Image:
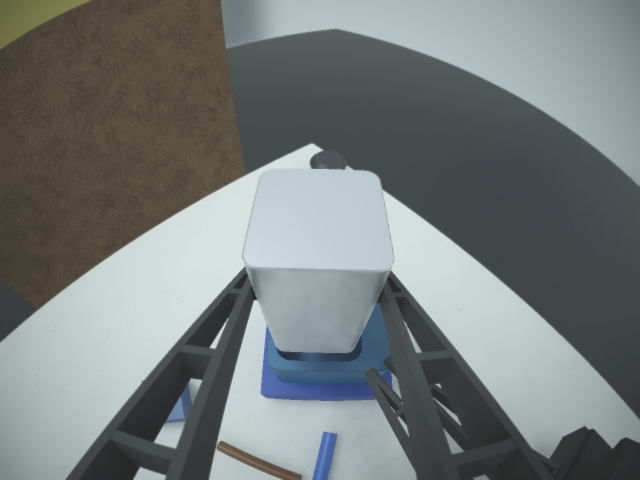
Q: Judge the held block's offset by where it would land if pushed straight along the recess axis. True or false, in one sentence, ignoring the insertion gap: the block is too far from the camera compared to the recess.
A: False, it is not too far from the camera.

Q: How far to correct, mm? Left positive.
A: -2.2 mm
